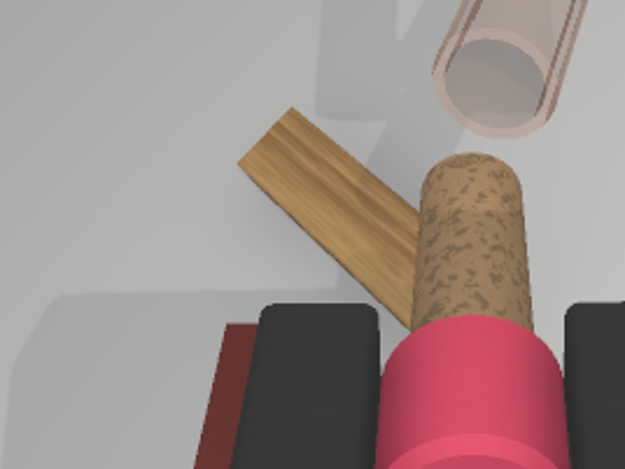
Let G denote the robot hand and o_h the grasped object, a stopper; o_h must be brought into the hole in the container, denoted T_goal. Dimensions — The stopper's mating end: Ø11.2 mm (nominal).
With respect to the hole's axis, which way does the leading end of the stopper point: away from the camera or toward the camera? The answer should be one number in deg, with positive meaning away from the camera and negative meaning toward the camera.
4.3
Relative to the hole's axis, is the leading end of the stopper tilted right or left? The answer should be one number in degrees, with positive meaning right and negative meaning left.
-12.8
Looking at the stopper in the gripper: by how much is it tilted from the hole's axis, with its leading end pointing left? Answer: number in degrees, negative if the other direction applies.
12.8
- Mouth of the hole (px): [494, 84]
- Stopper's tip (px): [471, 194]
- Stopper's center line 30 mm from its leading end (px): [472, 428]
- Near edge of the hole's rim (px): [509, 43]
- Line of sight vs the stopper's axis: 37.8°
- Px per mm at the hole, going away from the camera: 7.1
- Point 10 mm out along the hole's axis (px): [474, 135]
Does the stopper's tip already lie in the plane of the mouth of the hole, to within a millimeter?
No
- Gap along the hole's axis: 19 mm
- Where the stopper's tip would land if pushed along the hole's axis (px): [509, 89]
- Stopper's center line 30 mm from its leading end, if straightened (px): [388, 422]
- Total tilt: 13.5°
